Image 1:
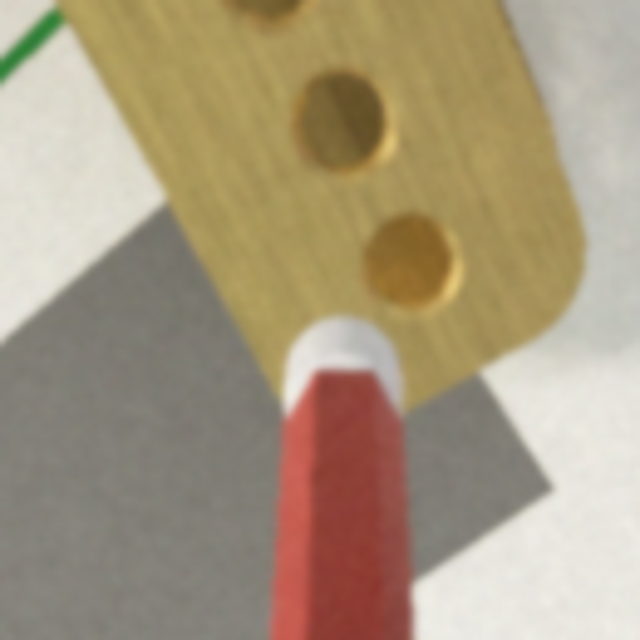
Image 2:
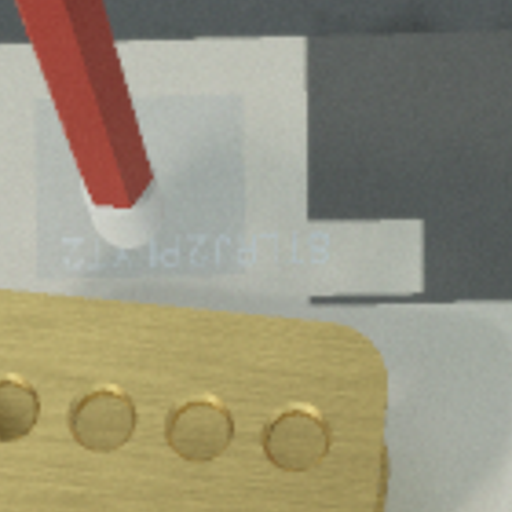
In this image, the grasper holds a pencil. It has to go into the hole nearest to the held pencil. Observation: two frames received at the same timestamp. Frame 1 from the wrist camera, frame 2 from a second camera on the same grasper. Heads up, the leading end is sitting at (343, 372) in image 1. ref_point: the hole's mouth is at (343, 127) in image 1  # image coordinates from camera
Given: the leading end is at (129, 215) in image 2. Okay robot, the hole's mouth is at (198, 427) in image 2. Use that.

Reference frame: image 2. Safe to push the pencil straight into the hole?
Yes. It's lined up and straight, so push it straight in.
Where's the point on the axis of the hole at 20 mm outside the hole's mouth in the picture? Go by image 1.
(343, 179)
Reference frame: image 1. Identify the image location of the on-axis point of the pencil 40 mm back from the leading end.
(343, 605)
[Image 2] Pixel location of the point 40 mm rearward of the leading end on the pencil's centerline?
(65, 21)
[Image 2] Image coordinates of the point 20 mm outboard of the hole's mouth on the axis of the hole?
(183, 381)
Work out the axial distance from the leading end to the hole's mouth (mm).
73.2 mm
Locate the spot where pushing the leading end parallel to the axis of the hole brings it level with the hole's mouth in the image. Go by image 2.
(199, 427)
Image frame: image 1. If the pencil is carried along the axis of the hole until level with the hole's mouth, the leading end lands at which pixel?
(343, 127)
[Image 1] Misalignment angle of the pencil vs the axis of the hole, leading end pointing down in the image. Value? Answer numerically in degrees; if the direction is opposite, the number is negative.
0
